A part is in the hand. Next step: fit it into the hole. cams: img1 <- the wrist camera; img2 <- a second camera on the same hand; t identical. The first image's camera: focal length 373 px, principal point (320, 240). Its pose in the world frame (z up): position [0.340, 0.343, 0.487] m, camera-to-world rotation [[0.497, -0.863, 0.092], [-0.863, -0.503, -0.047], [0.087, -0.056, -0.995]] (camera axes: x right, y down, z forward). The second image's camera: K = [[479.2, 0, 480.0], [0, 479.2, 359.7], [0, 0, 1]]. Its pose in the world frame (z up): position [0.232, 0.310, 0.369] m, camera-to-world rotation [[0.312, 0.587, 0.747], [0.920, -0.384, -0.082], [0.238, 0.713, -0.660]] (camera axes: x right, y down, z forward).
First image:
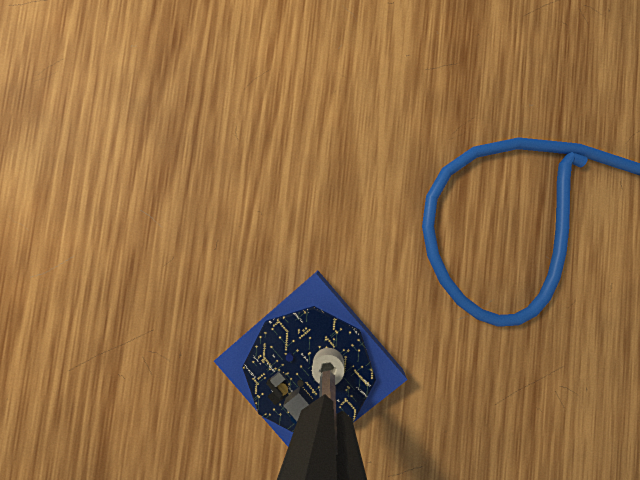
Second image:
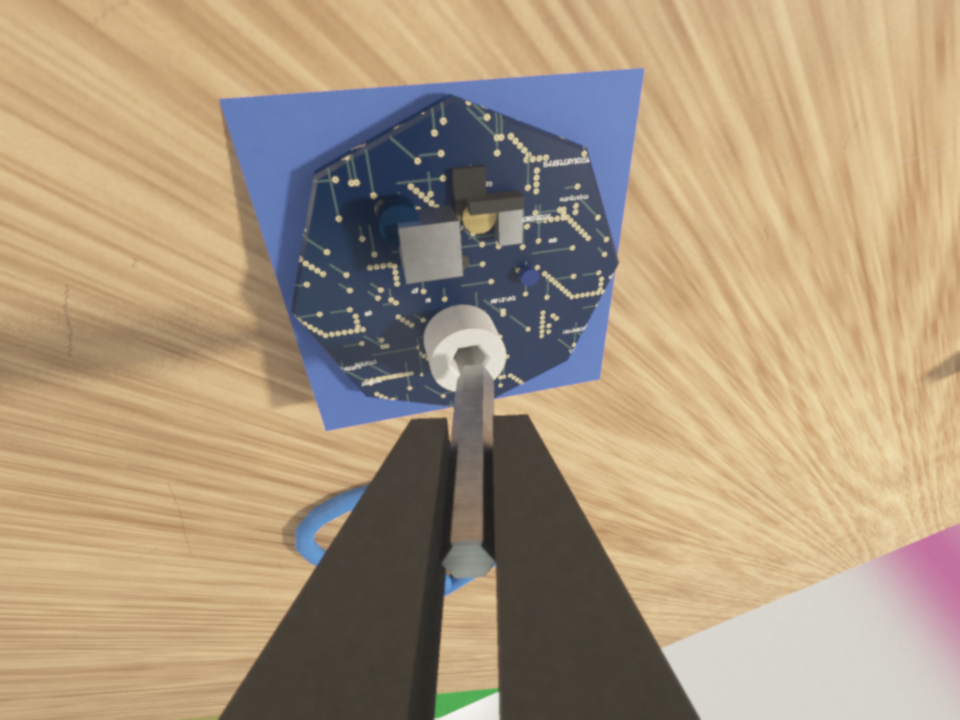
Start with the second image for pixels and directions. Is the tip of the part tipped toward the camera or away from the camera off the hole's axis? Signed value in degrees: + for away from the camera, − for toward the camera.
+12
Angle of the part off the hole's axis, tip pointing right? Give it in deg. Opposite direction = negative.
+11
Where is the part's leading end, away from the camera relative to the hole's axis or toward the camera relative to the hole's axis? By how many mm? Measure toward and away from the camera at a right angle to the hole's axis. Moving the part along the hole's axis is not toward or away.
toward, 0.1 mm
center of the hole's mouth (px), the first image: (327, 370)
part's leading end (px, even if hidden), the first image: (327, 375)
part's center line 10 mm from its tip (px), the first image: (327, 391)
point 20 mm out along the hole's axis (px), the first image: (326, 390)
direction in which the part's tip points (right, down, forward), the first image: [0.01, -0.34, 0.94]
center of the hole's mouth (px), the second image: (468, 361)
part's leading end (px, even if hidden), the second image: (475, 378)
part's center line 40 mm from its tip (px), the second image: (468, 545)
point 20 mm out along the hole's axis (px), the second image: (494, 429)
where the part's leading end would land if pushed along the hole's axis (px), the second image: (468, 361)
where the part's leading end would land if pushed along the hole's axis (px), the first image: (327, 370)
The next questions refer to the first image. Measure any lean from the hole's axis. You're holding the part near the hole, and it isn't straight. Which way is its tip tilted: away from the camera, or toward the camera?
toward
